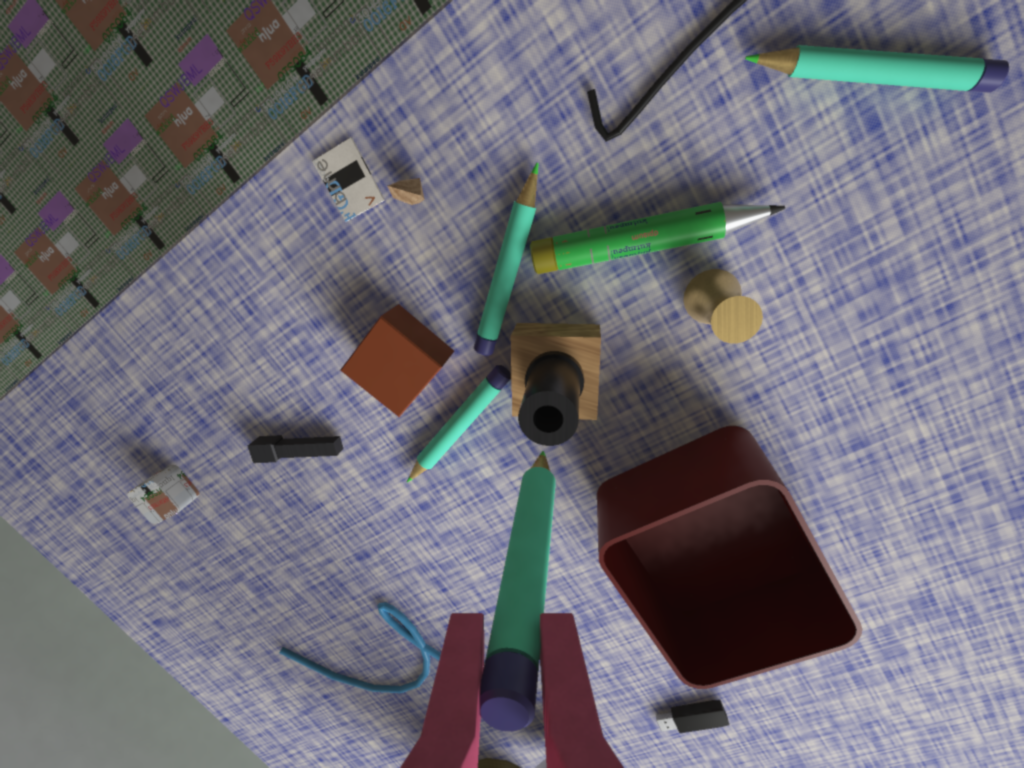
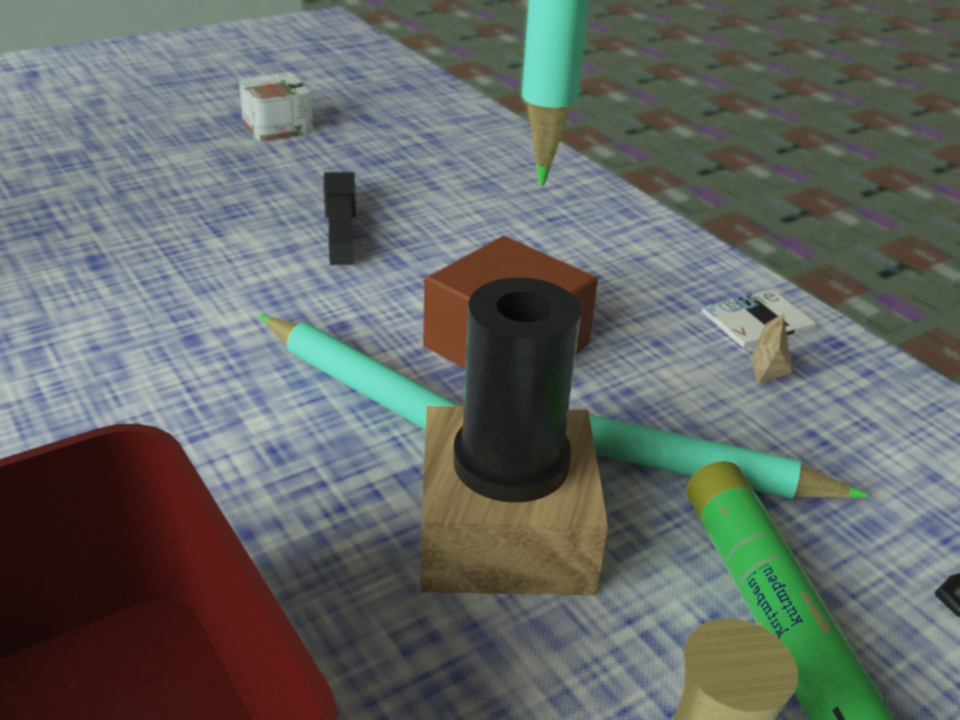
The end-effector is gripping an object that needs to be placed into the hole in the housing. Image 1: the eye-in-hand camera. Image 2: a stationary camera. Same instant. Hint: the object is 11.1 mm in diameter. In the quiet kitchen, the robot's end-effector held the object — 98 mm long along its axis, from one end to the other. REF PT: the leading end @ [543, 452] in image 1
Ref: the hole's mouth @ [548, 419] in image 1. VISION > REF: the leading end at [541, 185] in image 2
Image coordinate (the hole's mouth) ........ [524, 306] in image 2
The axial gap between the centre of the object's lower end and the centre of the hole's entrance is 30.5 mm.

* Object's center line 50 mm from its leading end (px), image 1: [529, 543]
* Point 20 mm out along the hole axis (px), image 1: [544, 442]
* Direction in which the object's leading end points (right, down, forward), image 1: [0.13, -0.37, 0.92]
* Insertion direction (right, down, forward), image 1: [0.14, -0.37, 0.92]
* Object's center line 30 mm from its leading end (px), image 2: [555, 42]
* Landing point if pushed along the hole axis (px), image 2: [530, 307]
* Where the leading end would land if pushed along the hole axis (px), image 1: [548, 416]
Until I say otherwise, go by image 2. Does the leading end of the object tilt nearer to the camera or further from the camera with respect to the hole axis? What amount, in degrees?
0°
